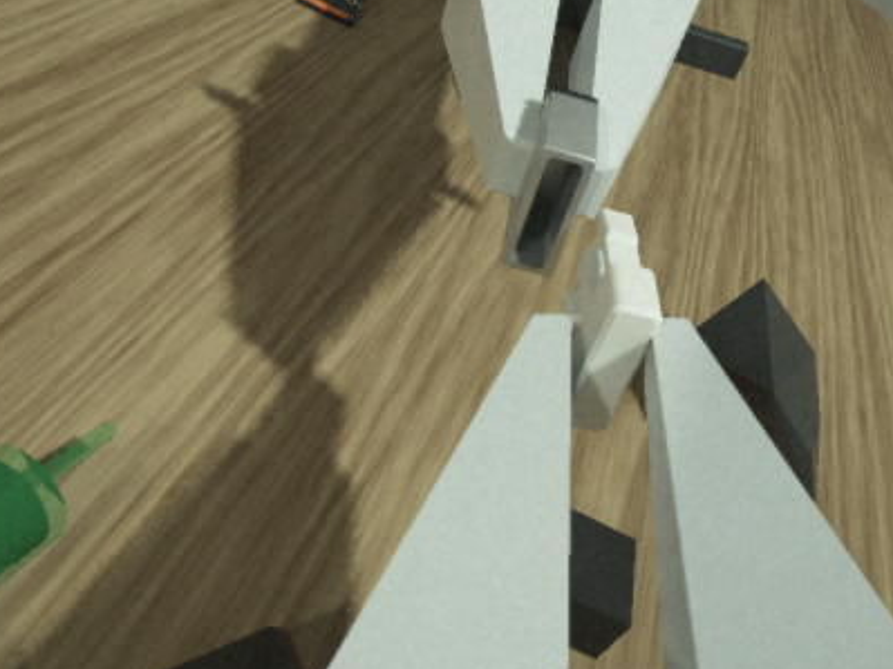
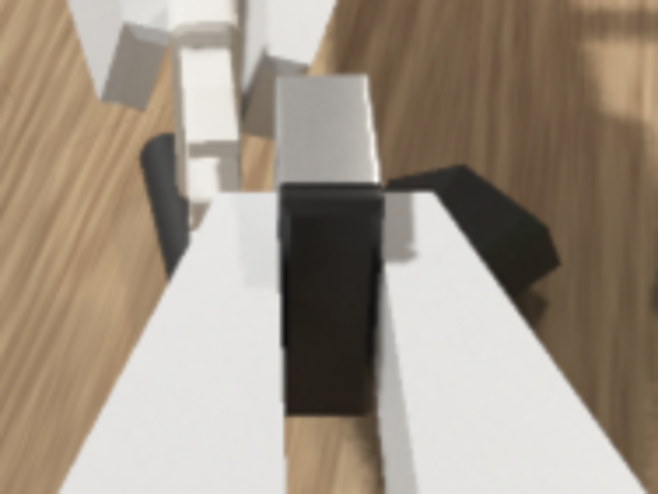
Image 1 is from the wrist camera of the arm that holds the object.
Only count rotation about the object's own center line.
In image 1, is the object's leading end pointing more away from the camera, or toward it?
away
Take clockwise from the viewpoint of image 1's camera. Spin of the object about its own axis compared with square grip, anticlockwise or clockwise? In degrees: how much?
clockwise, 17°
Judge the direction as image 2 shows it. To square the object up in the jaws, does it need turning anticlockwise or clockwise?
clockwise
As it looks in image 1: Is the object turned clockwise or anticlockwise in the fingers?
clockwise
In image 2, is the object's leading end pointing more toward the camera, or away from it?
toward
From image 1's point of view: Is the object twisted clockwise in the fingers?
yes
